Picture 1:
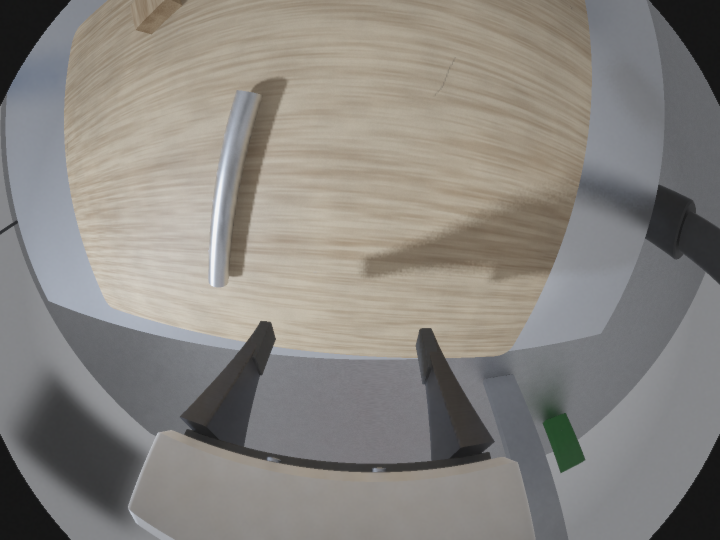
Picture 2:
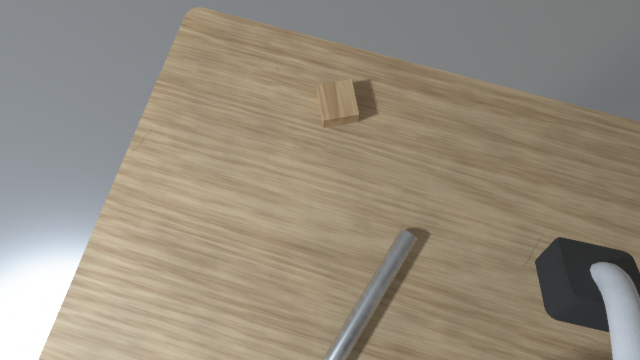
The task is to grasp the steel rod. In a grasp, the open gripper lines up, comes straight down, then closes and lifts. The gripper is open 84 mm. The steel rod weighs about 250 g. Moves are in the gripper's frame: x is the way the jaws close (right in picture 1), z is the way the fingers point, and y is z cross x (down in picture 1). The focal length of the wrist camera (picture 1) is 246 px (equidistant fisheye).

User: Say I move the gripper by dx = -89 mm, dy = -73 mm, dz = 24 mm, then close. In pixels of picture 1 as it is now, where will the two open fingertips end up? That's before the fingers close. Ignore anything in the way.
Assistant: [156, 207] and [259, 196]

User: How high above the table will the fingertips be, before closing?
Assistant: 28 mm

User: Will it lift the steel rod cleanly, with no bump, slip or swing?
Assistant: No

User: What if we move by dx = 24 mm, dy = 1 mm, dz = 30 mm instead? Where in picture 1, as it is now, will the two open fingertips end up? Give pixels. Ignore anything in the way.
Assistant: [320, 303] and [443, 306]

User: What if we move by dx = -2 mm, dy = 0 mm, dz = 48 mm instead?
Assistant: [291, 286] and [405, 290]

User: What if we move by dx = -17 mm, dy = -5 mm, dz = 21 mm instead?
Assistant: [258, 301] and [387, 307]
